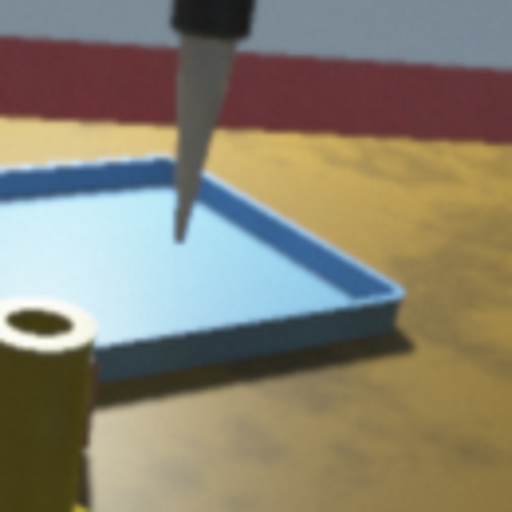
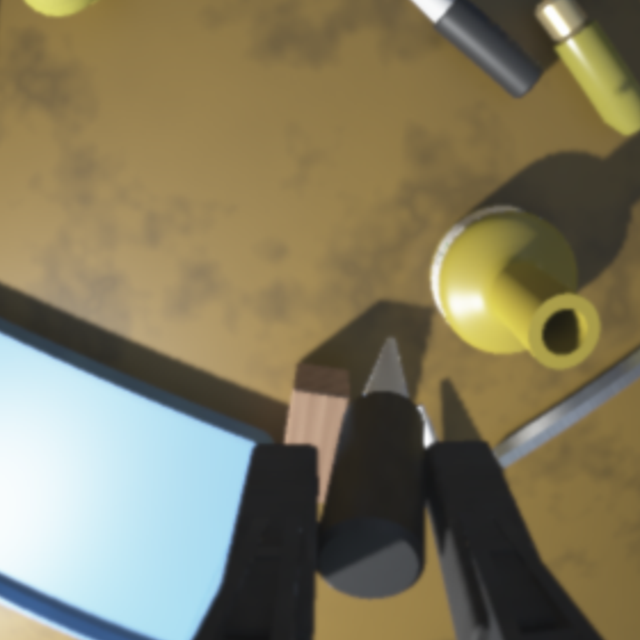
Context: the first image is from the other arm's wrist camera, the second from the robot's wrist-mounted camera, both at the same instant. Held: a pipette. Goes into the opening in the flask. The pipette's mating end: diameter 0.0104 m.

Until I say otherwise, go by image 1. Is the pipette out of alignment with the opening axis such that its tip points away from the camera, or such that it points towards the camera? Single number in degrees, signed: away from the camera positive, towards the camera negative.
-8
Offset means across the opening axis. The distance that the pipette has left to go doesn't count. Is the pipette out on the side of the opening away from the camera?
Yes
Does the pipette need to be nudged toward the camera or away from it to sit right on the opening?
Toward it
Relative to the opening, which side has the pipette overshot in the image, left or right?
Right
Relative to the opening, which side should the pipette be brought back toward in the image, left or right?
Left
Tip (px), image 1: (178, 242)
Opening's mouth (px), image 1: (39, 322)
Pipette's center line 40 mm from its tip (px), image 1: (212, 14)
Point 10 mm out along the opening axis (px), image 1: (45, 264)
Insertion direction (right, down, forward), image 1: [-0.11, 0.84, 0.53]
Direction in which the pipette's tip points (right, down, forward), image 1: [-0.11, 0.91, 0.40]
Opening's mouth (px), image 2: (564, 332)
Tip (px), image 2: (390, 341)
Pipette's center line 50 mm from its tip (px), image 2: (378, 469)
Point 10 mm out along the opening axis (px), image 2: (579, 345)
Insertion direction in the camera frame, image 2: [0.02, -0.25, 0.97]
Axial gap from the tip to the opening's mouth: 3.0 mm
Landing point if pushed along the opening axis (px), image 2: (389, 337)
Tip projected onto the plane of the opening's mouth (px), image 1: (176, 257)
